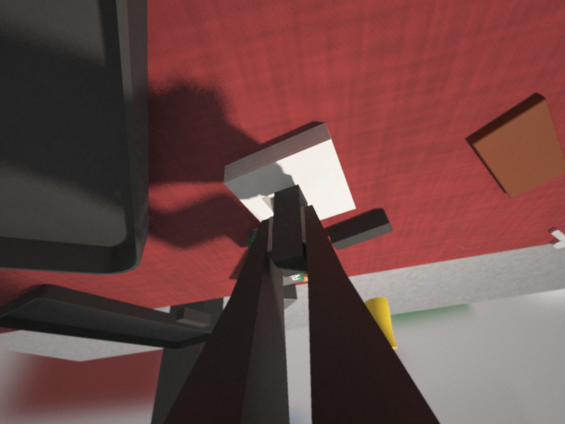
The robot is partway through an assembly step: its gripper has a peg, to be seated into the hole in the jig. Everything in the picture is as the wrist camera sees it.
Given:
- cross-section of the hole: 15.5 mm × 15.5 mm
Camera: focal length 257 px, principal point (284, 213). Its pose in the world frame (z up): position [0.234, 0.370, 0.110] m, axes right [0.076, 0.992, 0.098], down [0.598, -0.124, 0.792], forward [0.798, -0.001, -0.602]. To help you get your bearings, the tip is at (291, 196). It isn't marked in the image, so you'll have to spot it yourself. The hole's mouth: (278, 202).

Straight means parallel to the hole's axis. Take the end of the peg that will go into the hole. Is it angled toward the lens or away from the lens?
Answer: Away from the lens

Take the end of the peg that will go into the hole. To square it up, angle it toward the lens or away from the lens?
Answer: Toward the lens

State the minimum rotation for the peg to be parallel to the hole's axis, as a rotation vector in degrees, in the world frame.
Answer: [-5, 9, 0]

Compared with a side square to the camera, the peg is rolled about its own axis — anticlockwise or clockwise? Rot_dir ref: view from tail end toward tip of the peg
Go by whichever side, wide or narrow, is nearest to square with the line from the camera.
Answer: Anticlockwise

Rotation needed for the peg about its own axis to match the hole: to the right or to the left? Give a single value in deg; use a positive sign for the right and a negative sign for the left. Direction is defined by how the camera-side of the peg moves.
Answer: -1

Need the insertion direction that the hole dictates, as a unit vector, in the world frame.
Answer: [0.00, 0.00, -1.00]

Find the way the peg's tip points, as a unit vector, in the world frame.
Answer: [0.16, 0.08, -0.98]

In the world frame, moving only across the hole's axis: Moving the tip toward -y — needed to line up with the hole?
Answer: Yes

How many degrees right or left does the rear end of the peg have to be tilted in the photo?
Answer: 5° right.

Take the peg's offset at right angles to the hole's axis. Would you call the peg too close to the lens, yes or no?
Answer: Yes

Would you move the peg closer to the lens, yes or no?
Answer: No

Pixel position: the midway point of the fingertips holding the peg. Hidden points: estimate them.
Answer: (292, 221)

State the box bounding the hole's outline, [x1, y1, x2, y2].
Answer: [261, 189, 296, 213]

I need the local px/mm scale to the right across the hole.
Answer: 1.7

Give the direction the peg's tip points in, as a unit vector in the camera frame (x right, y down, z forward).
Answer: [0.00, -0.69, 0.72]

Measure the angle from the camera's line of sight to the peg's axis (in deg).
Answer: 40°

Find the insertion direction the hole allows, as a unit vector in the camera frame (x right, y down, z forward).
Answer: [-0.10, -0.79, 0.60]

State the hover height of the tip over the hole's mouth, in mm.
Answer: 7 mm

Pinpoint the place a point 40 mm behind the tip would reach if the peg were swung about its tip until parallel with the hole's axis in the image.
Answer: (301, 264)

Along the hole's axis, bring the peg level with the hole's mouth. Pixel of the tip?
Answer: (289, 187)
